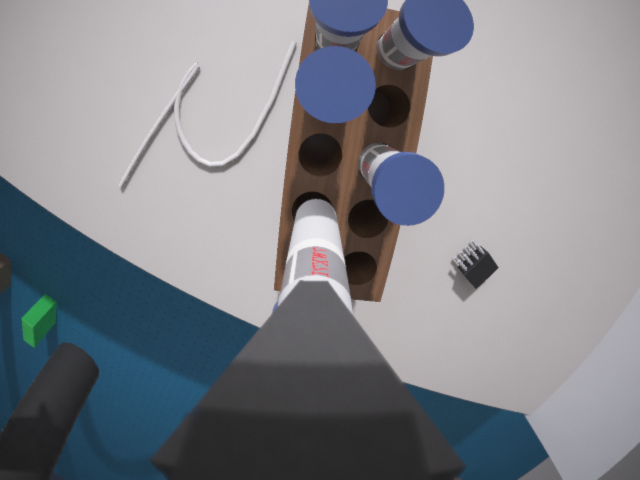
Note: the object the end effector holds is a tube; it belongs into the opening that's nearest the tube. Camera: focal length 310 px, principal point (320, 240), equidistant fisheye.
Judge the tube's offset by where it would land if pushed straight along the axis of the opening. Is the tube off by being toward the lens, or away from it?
Away from the lens, 2 mm.

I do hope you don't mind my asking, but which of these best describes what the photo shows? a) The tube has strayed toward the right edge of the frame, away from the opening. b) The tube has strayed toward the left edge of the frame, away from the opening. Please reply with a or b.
a
